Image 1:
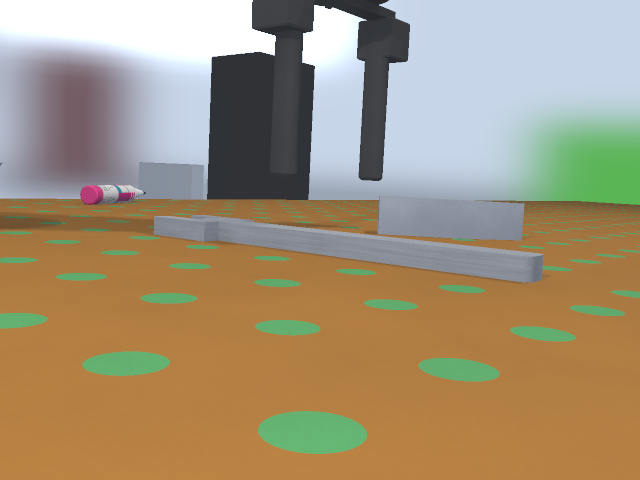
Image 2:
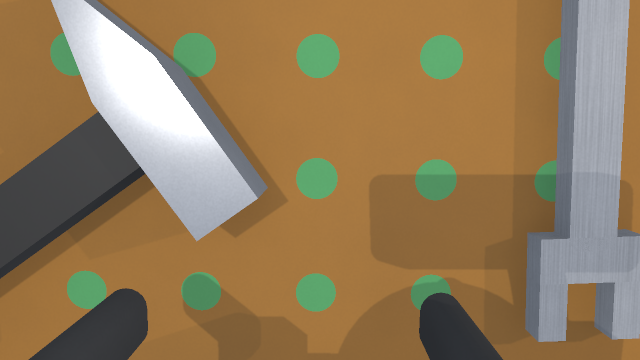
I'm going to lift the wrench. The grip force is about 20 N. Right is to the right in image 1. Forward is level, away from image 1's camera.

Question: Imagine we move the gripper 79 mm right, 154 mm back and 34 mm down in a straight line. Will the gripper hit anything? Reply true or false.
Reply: true
